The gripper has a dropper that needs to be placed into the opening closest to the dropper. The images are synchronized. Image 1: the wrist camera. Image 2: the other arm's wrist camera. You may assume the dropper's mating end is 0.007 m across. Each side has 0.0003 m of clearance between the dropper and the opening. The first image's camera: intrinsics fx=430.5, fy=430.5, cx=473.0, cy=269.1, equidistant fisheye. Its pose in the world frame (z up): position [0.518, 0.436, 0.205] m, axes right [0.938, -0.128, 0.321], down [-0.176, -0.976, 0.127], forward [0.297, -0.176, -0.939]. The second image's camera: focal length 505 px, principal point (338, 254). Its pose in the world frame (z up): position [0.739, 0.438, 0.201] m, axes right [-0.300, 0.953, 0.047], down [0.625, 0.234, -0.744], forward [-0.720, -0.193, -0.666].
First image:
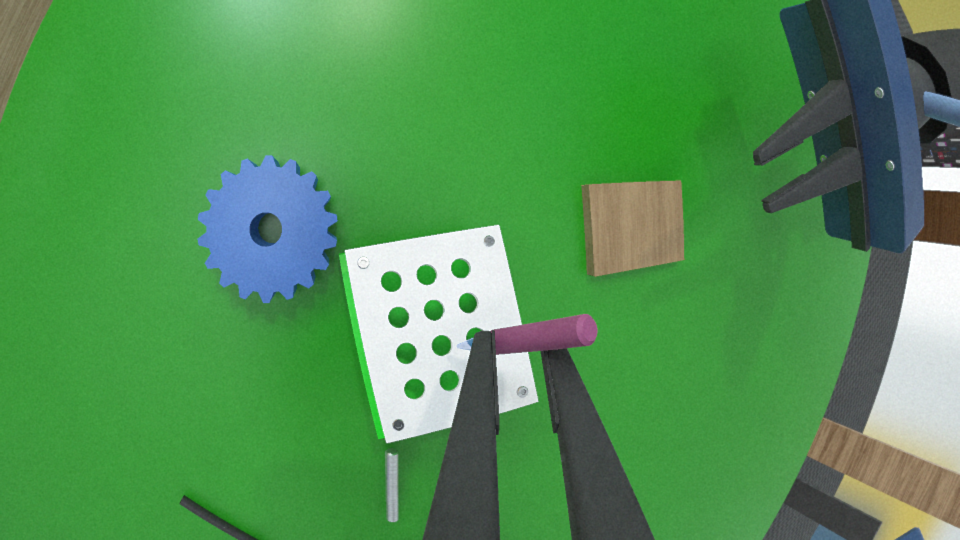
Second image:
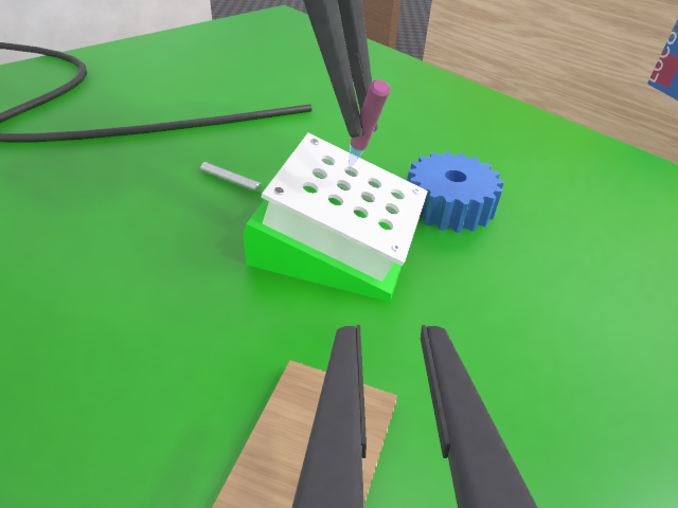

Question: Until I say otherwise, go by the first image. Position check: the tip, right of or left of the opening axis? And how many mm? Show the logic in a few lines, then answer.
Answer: Tip at (458, 346), opening at (442, 345)
Gap along the axis ≈ 12.2 mm
Pushed straight in, it lands at (450, 345)
Its miss has a component of 7.9 px right
Scale that way ≈ 2.82 px/mm
Offset = 7.9 / 2.82 = 2.8 mm
Final answer: right, 2.8 mm

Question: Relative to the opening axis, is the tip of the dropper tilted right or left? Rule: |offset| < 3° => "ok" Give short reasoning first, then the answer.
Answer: Tip at (458, 346)
50 mm back along its center line: (578, 331)
If it were straight, that would be at (514, 349)
The difference has a component of 69.8 px right
At about 4.07 px/mm, that's 69.8 / 4.07 = 17.1 mm
Its tail end leans asin(17.1 / 50) = 20° that way, so its tip points left
Final answer: left

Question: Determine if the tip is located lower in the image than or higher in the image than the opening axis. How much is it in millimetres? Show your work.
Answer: Tip at (458, 346), opening at (442, 345)
Gap along the axis ≈ 12.2 mm
Pushed straight in, it lands at (450, 345)
Its miss has a component of 0.2 px down in the image
Scale that way ≈ 2.87 px/mm
Offset = 0.2 / 2.87 = 0.1 mm
Final answer: lower, 0.1 mm

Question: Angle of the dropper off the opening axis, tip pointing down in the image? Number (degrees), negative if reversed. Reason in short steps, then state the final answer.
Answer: Tip at (458, 346)
50 mm back along its center line: (578, 331)
If it were straight, that would be at (514, 349)
The difference has a component of 16.9 px up in the image
At about 4.52 px/mm, that's 16.9 / 4.52 = 3.7 mm
Its tail end leans asin(3.7 / 50) = 4° that way, so its tip points down in the image
Final answer: 4
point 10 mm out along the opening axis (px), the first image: (448, 345)
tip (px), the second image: (349, 167)
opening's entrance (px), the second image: (343, 185)
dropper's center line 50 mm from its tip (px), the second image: (378, 92)
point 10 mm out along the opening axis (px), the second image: (351, 169)
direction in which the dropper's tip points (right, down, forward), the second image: [-0.19, 0.39, 0.90]
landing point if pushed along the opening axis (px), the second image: (340, 187)

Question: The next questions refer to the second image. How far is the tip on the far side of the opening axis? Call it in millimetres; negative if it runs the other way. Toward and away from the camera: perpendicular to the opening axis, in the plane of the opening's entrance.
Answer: -2.7

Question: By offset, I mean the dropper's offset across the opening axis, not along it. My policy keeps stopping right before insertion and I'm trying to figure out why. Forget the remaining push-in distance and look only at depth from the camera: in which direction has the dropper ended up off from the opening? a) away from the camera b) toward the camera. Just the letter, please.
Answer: b
